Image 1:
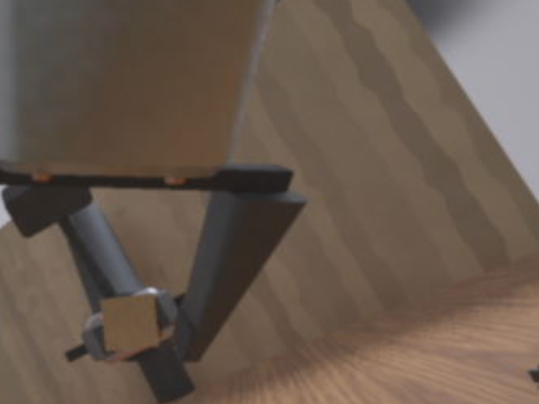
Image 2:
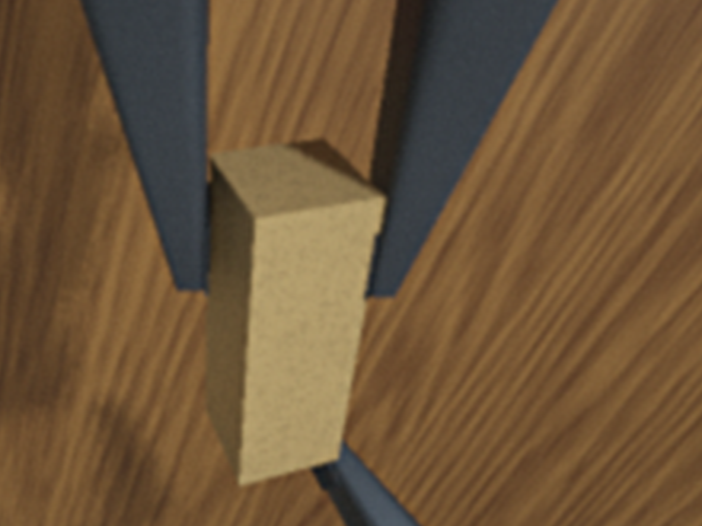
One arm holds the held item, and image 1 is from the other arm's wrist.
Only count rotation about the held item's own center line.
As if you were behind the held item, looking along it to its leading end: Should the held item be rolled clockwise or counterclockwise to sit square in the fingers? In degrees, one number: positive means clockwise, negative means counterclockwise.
20
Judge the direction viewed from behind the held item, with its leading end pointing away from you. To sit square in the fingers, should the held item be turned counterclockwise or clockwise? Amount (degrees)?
Clockwise, 20°
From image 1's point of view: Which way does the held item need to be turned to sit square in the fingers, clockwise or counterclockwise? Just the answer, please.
Counterclockwise
